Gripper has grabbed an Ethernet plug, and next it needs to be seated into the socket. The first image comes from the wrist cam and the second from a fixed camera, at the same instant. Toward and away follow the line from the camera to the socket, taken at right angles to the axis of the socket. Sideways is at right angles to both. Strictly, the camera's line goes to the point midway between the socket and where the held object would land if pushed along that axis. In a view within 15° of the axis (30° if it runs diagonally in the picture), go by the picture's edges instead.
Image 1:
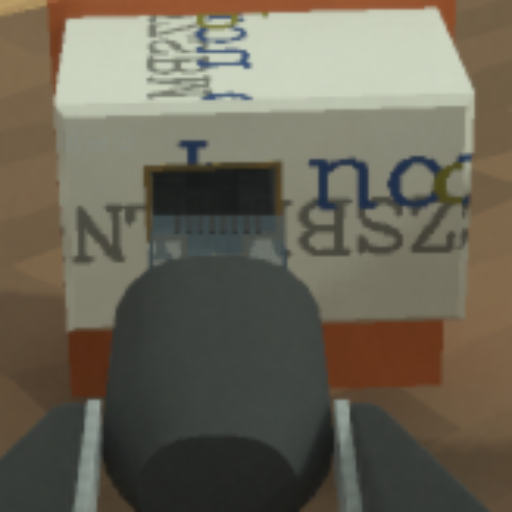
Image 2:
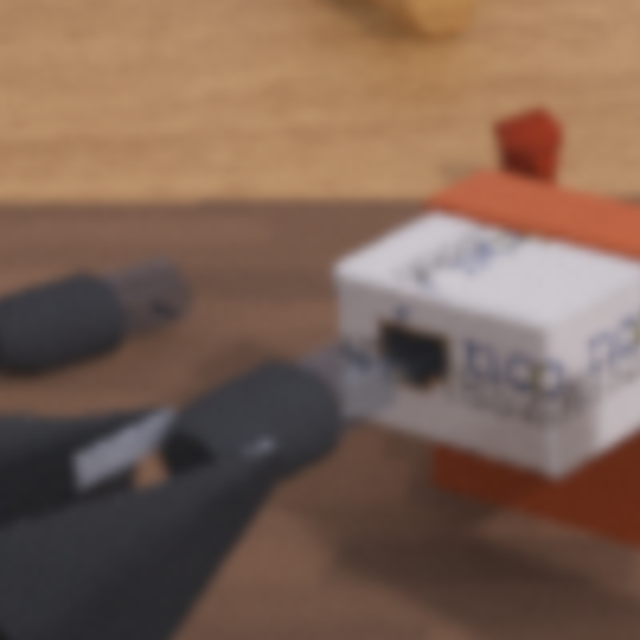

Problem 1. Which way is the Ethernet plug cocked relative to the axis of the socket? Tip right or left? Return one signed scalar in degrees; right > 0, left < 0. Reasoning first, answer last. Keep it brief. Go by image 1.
Tip at [217, 247]
30 mm back along its center line: [217, 430]
If it were straight, that would be at [229, 429]
The difference has a component of 12.1 px left
At about 13.67 px/mm, that's 12.1 / 13.67 = 0.9 mm
Its rear end leans asin(0.9 / 30) = 2° that way, so its tip points right
Answer: 2
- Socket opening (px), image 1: [214, 202]
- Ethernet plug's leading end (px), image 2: [366, 372]
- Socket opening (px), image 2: [414, 351]
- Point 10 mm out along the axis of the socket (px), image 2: [372, 374]
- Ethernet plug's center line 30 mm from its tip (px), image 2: [229, 445]
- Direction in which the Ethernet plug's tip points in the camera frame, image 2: [0.66, -0.27, 0.71]
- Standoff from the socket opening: 11.4 mm
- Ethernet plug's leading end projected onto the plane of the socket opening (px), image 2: [414, 345]
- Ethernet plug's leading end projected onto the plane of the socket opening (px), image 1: [214, 193]
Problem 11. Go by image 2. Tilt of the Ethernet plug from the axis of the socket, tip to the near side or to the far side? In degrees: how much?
Near side, 1°
